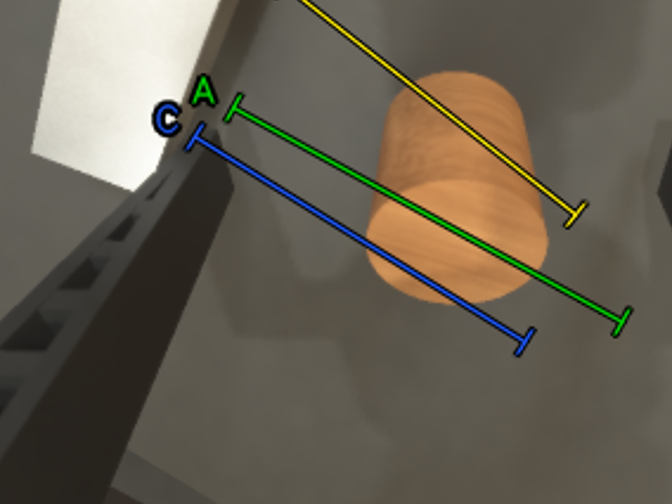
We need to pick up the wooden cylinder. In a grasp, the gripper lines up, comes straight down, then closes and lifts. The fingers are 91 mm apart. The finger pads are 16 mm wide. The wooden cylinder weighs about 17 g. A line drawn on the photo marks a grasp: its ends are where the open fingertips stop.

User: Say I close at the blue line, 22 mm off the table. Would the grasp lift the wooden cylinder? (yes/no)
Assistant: no
